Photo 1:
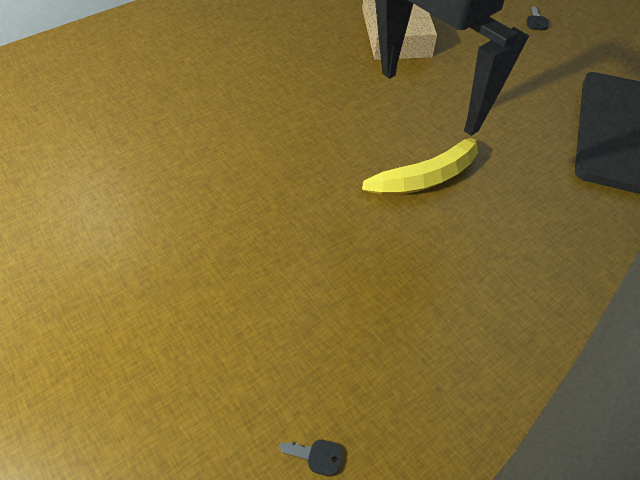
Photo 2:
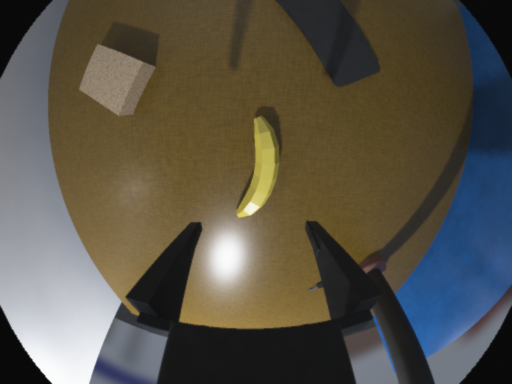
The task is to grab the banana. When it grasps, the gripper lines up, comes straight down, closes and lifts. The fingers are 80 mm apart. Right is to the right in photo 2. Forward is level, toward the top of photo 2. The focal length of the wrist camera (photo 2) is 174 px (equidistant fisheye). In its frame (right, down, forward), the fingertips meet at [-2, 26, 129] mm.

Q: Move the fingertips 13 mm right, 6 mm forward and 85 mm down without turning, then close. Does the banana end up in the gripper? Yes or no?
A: Yes

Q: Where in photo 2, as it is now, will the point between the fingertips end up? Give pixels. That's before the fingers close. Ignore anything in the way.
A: [264, 178]

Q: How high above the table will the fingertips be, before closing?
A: 4 mm
